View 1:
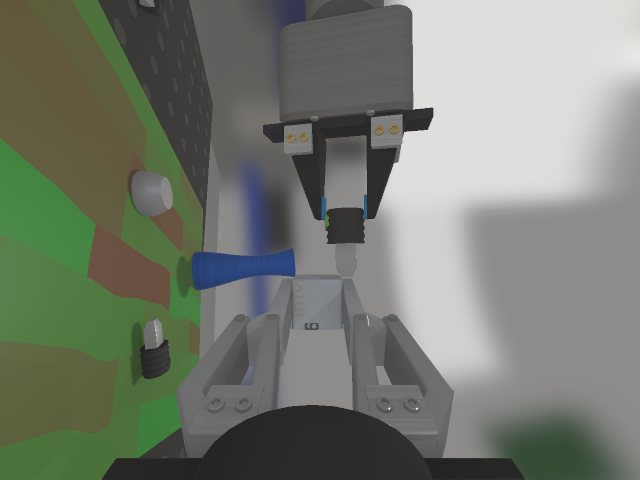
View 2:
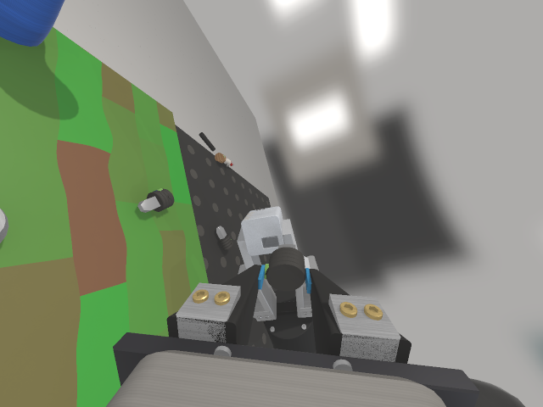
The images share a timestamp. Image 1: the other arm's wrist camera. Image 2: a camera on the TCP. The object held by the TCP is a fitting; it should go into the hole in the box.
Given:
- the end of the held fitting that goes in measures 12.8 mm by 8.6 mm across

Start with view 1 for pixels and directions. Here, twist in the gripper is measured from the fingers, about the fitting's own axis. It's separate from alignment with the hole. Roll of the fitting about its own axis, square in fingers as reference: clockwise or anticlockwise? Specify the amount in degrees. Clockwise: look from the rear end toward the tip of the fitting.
anticlockwise, 6°

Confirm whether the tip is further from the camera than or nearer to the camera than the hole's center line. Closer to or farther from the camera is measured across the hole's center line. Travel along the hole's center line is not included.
nearer

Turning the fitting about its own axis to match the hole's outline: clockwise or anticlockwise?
anticlockwise

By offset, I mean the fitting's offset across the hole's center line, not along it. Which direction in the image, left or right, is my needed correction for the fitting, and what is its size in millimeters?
Left, 13.8 mm

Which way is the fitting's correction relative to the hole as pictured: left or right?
Left

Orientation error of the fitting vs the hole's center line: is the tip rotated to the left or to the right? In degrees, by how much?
right, 1°
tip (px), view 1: (346, 276)
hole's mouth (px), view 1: (324, 277)
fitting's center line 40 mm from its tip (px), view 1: (345, 212)
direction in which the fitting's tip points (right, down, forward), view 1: [0.02, 1.00, -0.05]
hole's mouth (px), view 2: (270, 242)
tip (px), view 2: (287, 246)
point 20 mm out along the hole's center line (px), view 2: (267, 254)
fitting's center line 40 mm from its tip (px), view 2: (285, 275)
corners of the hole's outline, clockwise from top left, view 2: (261, 238), (277, 236), (279, 246), (263, 248)
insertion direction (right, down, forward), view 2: [0.10, -0.22, 0.97]
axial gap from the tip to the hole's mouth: 1.2 mm
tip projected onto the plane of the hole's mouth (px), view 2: (287, 246)
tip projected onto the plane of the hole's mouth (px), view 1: (346, 278)
